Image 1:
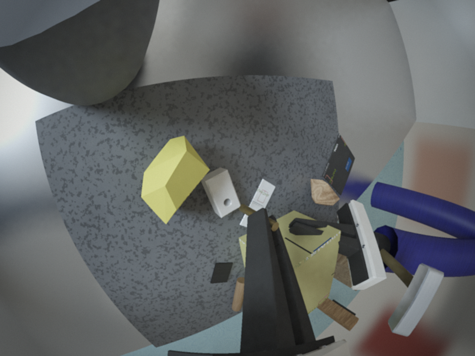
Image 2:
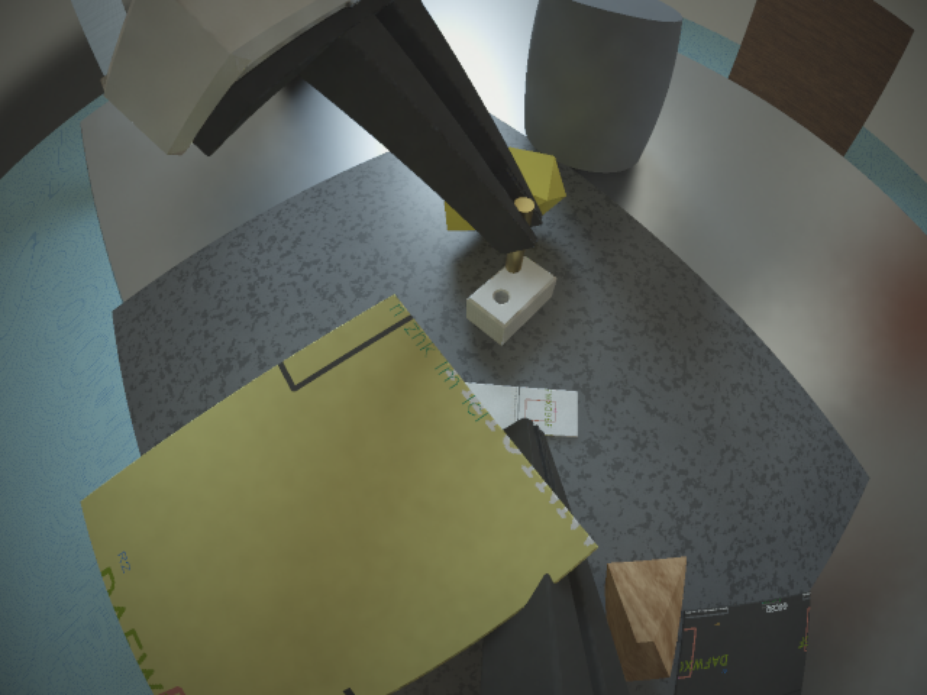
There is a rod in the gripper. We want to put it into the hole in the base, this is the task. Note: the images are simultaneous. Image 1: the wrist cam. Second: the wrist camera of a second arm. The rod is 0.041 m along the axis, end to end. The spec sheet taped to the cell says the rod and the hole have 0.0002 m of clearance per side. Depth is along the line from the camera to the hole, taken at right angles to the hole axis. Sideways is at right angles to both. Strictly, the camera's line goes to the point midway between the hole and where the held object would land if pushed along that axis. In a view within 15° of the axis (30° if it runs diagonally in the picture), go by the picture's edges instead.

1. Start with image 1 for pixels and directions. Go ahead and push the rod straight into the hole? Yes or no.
No. Swing the rod's tail end 6° to the near side, pivoting on its tip. Shift the rod 3.3 mm toward the bottom of the picture. Then guide it straight in.
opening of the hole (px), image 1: x=227, y=202
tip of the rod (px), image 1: x=242, y=207
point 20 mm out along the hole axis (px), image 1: x=237, y=209
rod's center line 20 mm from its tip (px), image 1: x=257, y=216
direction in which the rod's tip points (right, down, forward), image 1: [-0.56, -0.22, 0.80]
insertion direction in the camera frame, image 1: [-0.48, -0.18, 0.86]
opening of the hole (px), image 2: x=501, y=296
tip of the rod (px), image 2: x=513, y=266
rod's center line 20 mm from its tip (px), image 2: x=518, y=239
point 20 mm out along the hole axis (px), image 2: x=505, y=270
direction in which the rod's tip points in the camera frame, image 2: [0.00, 0.38, 0.93]
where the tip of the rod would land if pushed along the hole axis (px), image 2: x=508, y=298
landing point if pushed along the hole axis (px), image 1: x=229, y=199
